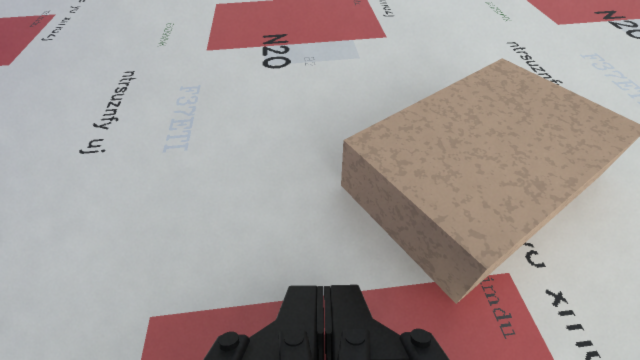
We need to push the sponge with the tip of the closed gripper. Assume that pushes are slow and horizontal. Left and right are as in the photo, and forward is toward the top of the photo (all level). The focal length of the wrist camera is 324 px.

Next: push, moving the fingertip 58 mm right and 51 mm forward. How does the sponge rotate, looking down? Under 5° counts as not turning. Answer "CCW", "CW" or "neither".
neither

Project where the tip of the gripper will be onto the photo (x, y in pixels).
(462, 183)

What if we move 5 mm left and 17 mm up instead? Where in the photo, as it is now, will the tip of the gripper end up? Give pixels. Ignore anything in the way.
(304, 290)

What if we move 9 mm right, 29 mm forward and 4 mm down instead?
(346, 235)

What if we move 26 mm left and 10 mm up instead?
(235, 298)
